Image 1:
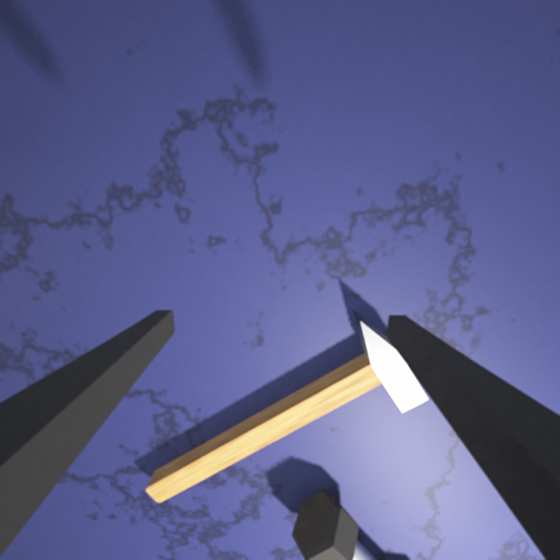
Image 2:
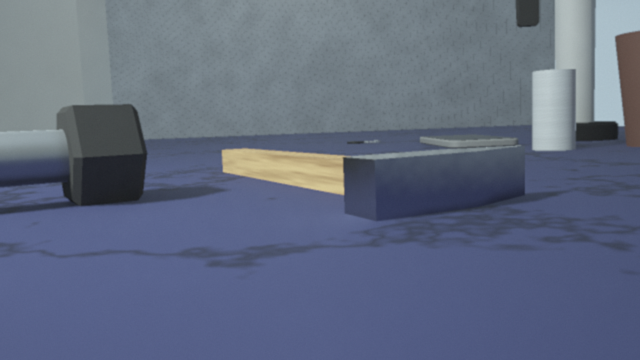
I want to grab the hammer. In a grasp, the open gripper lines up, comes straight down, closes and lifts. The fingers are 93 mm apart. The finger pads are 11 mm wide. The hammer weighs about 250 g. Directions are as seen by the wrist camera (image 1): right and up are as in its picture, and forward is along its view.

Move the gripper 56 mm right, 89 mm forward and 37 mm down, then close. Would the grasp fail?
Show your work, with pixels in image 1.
Open fingertips: [293, 353] and [417, 356]
Their height above the table: 6 mm
Way in: clear.
The fingers overlap it by 15 mm from their tips.
Width at the pads: 29 mm
Once gripped, the pads press on it about 10° from head-on.
Weight: about 250 g
Center of mass: [367, 376], 18 mm horizontally from the middle of where it's gripped
The pads can hold that.
Answer: No
